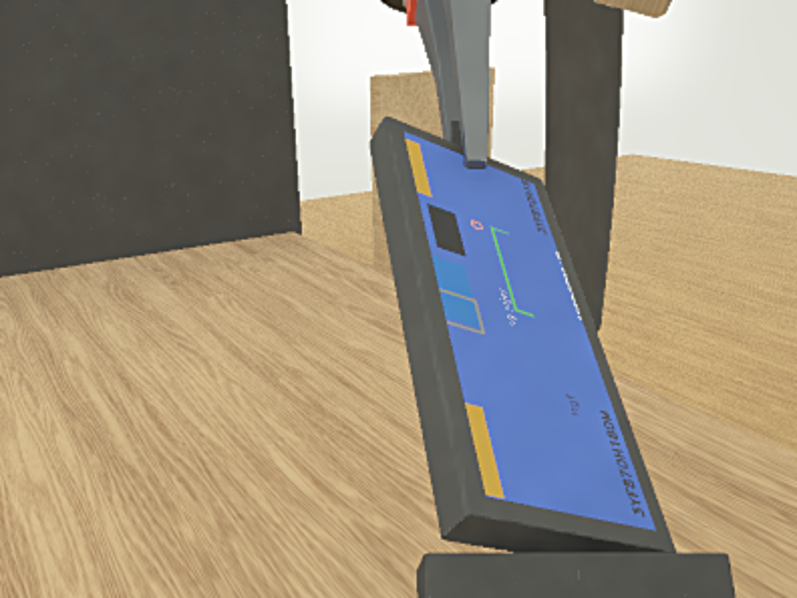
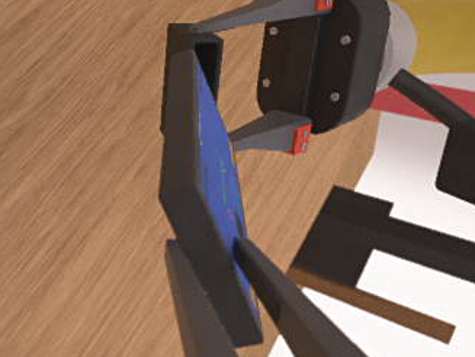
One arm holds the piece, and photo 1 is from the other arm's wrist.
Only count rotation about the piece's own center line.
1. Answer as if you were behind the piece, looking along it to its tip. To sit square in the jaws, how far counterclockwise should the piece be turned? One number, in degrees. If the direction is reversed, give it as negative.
-27
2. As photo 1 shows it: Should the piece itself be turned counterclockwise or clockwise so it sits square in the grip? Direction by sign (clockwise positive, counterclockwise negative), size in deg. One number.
-27
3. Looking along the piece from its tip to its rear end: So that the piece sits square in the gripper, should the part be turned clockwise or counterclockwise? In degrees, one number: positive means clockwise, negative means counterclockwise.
-27
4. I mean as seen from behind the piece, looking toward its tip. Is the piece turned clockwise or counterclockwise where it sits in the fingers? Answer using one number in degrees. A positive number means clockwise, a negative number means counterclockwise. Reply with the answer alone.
-27
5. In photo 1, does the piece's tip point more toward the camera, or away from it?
toward
